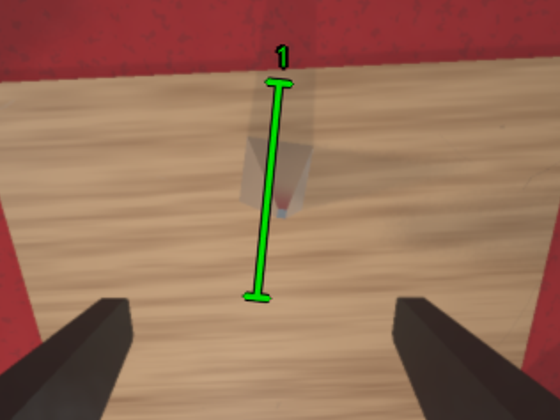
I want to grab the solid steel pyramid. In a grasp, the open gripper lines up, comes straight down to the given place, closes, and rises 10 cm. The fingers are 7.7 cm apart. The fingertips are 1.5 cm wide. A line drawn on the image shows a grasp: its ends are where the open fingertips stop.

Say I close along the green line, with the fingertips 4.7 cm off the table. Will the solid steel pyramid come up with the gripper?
Yes.
